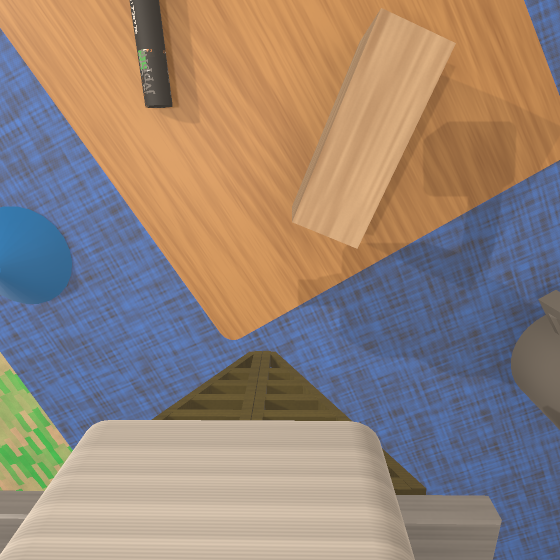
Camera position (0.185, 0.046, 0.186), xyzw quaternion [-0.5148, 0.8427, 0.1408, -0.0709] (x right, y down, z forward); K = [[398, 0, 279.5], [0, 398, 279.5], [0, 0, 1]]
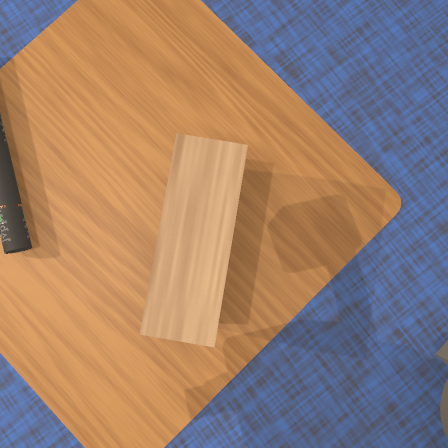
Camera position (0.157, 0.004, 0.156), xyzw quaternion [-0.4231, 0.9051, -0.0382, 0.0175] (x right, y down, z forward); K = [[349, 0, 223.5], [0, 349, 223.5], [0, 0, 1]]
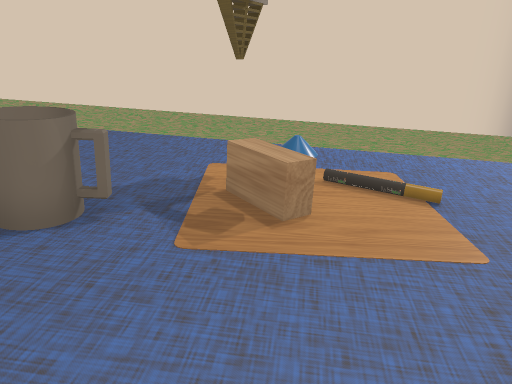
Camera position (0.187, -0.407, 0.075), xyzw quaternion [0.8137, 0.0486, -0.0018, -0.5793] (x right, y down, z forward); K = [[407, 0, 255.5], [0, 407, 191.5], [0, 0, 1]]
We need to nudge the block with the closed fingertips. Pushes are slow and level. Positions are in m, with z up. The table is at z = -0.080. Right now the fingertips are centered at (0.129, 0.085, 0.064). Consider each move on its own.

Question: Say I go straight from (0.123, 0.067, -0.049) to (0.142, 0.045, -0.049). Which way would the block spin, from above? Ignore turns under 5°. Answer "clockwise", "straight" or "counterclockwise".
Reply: straight

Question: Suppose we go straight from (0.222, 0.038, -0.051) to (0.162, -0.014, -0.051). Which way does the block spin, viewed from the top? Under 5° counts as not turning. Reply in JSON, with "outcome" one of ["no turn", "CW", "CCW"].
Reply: {"outcome": "CW"}

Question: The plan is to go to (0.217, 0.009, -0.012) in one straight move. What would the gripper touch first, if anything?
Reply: Nothing

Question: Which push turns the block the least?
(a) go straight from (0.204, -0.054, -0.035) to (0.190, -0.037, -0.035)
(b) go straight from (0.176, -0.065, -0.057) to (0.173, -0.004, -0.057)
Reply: (a)

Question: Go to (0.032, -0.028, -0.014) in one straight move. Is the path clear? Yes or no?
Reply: Yes

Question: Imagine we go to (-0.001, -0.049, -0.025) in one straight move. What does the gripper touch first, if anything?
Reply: The mug

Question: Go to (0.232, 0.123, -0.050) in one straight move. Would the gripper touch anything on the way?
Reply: No.
